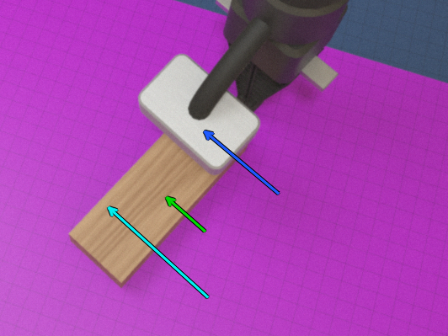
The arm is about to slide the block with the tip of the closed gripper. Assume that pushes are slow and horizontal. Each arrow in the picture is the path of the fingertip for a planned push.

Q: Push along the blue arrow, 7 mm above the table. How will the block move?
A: It slides, and turns counterclockwise by about 25° (seen from above).
